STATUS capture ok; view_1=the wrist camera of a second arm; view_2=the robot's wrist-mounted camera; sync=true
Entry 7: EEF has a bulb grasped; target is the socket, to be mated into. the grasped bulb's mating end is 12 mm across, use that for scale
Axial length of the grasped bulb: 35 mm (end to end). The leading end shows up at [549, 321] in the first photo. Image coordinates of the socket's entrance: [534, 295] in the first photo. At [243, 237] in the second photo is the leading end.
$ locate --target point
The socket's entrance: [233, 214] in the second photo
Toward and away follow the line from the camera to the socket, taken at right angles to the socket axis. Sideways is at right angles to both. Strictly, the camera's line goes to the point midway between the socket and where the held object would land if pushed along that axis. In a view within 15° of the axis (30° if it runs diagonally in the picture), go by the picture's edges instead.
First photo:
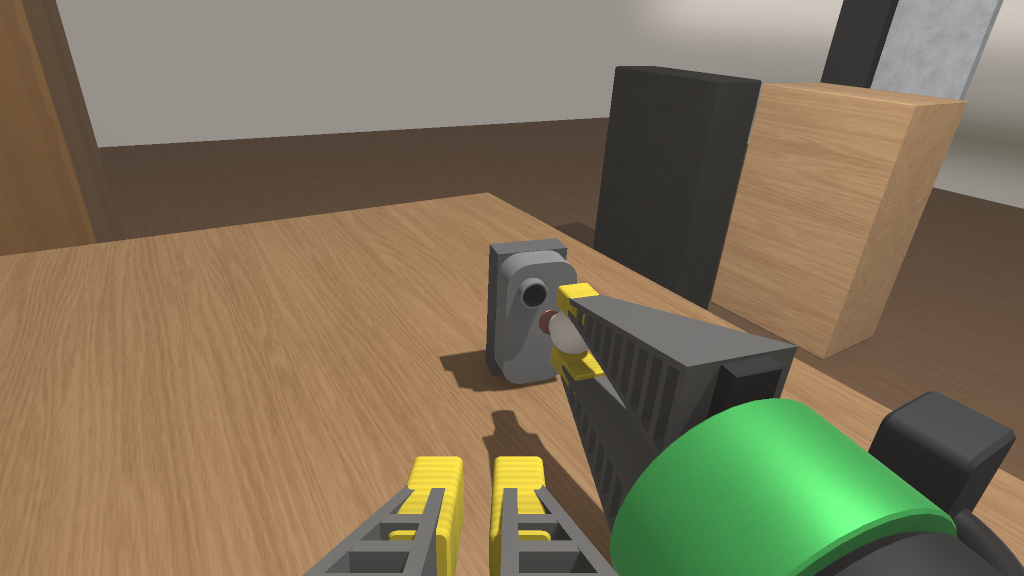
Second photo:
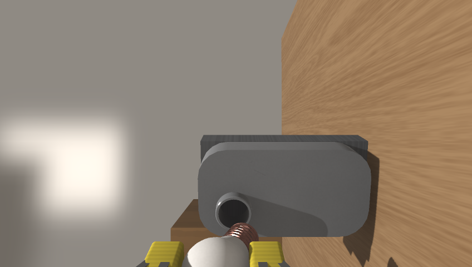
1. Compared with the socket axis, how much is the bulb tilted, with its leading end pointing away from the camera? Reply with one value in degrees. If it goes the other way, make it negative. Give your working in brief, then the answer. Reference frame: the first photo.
Leading end at [549, 321]
20 mm back along its center line: [568, 328]
If it were straight, that would be at [566, 343]
The difference has a component of 8.8 px closer to the camera
At about 1.7 px/mm, that's 8.8 / 1.7 = 5.2 mm
Its tail end leans asin(5.2 / 20) = 15° that way, so its leading end points farther from the camera
=> 15
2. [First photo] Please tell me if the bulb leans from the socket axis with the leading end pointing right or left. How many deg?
left, 14 deg
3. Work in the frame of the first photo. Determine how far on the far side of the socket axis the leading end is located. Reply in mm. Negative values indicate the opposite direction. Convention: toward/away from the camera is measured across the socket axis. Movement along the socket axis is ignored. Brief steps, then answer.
The first photo: leading end at [549, 321], socket at [534, 295]
The second photo: leading end at [243, 237], socket at [233, 214]
Let g be the gap along the axis, d the offset away from the first photo's camera, and s the offset to the right in the first photo
s ≈ -2.5 mm
In the first photo it looks 14.1 mm out along the axis: 0.58 g + 0.81 d + 0.01 s = 14.1
In the second photo it looks 8.1 mm out along the axis: 0.41 g - 0.58 d - 0.7 s = 8.1
Solving: g = 19.9 mm, d = 3.2 mm
=> 3.2
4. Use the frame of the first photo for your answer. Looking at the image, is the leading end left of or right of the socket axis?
left
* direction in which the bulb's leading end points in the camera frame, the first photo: [-0.36, -0.09, 0.93]
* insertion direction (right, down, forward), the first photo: [-0.34, -0.44, 0.84]
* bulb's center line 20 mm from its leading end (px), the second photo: [222, 264]
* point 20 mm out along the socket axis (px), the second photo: [233, 237]
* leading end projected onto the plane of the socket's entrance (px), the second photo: [243, 214]
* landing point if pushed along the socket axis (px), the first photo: [534, 302]
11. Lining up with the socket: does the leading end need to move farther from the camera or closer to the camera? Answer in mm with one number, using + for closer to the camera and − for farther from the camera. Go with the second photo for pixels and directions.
0.0
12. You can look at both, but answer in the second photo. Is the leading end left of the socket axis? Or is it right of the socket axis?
right
